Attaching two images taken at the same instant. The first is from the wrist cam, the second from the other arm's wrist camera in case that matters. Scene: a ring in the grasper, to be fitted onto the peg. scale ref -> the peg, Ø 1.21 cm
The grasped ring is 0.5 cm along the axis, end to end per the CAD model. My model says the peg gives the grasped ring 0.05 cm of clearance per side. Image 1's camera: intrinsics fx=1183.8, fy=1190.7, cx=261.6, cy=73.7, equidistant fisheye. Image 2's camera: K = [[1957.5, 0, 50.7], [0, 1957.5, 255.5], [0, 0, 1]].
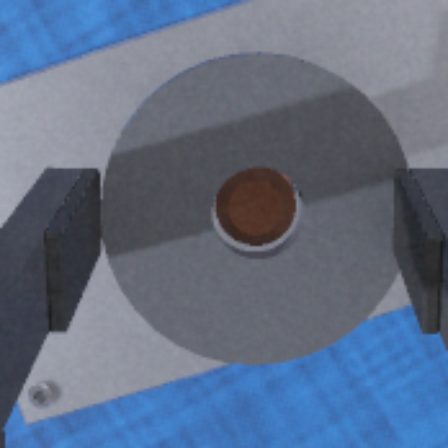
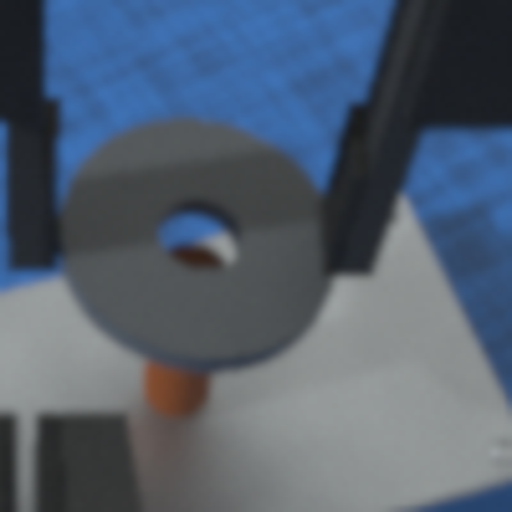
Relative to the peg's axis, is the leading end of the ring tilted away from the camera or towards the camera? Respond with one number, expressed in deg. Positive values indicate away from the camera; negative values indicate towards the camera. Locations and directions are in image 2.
0
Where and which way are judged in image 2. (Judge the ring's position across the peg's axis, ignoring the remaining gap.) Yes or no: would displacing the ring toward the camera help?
Yes
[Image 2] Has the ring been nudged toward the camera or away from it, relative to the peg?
Away from it
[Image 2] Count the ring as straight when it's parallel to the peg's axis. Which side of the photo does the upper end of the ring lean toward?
The right.
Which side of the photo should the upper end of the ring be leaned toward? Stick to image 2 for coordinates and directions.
The left.
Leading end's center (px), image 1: (255, 207)
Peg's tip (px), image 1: (255, 208)
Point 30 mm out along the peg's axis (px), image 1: (254, 247)
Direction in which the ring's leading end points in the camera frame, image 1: [-0.11, -0.07, 0.99]
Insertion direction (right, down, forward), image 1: [0.00, -0.05, 1.00]
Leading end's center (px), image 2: (194, 250)
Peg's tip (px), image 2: (193, 266)
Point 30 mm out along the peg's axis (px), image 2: (208, 158)
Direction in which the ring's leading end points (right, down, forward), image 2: [-0.12, 0.52, 0.85]
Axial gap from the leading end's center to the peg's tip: 3.7 mm
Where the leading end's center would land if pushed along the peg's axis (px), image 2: (192, 262)
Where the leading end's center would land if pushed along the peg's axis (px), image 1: (255, 203)
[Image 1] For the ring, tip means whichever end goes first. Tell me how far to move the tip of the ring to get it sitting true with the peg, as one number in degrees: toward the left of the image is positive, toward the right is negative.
-6°
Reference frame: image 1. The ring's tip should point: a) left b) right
b
